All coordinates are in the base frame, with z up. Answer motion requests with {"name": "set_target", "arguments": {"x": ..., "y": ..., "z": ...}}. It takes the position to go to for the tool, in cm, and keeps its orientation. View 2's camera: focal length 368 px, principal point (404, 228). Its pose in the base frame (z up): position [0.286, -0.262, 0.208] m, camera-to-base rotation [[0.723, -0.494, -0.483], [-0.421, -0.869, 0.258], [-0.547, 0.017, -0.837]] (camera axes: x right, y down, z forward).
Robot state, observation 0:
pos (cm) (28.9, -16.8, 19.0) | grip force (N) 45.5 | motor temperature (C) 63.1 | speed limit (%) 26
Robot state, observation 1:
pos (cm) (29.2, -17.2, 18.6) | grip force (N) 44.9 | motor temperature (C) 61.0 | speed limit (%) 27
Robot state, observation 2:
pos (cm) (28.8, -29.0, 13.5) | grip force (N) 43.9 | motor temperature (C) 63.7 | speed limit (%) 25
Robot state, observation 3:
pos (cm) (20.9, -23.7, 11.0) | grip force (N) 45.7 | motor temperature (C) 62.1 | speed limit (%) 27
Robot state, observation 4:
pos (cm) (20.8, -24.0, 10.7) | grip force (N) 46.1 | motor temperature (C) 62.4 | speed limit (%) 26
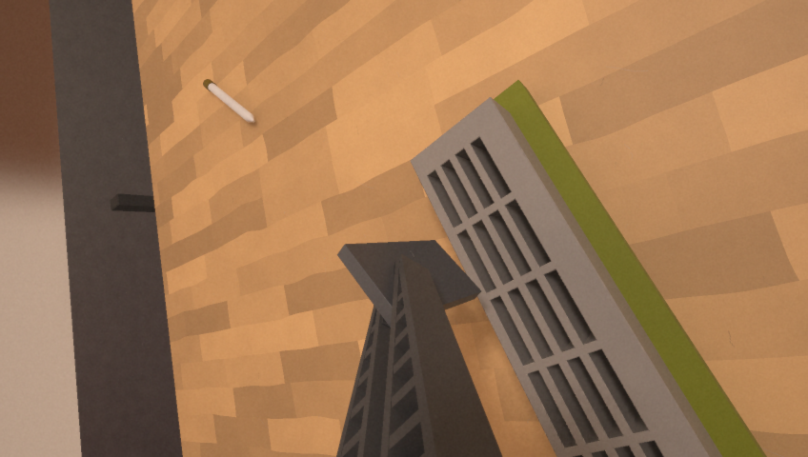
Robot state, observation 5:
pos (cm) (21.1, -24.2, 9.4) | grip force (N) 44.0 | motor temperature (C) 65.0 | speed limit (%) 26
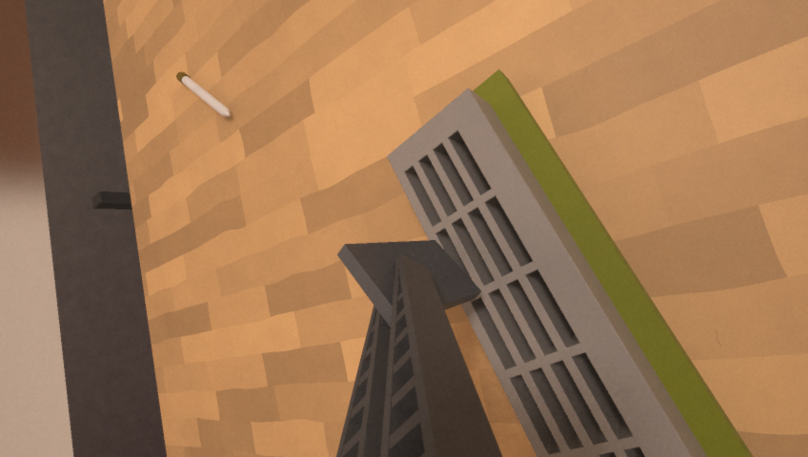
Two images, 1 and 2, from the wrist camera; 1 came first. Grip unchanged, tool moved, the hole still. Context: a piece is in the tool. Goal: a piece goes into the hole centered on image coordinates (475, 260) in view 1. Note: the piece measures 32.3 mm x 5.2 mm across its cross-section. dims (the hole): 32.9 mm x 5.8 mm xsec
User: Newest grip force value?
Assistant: 44.0 N

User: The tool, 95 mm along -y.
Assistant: {"name": "set_target", "arguments": {"x": 21.1, "y": -33.7, "z": 9.4}}

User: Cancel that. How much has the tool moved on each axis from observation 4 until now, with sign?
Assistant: (0.3, -0.2, -1.3)

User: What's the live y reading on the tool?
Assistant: -24.2
